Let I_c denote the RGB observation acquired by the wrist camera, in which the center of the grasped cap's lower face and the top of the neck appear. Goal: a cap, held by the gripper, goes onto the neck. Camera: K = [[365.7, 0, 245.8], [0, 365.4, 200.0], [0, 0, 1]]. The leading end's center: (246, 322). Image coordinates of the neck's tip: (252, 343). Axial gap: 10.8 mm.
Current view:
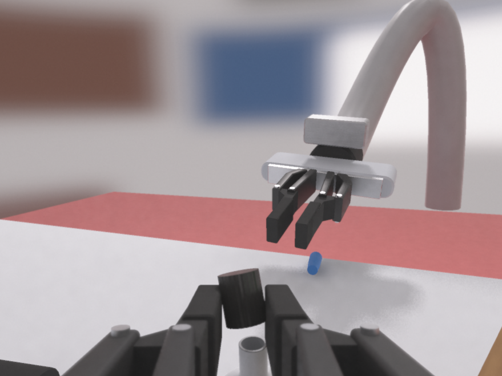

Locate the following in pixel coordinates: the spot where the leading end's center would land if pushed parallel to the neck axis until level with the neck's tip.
(247, 347)
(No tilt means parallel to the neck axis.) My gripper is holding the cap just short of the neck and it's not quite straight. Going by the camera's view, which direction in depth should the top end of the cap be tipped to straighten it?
Toward the camera
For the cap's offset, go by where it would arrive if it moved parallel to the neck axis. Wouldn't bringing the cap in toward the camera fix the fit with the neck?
No
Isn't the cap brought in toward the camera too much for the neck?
Yes
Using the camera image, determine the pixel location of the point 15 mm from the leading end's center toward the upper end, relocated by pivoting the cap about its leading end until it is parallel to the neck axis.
(245, 287)
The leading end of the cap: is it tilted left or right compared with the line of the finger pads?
right
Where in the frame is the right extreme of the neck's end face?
(267, 342)
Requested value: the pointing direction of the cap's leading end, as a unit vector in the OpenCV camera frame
[0.18, 0.98, -0.10]
